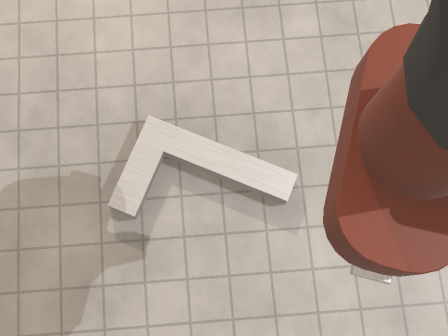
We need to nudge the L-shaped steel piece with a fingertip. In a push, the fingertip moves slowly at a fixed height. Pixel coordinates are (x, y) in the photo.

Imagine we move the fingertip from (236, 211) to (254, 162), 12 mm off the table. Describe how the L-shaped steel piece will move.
It slides, and turns counterclockwise by about 20° (seen from above).
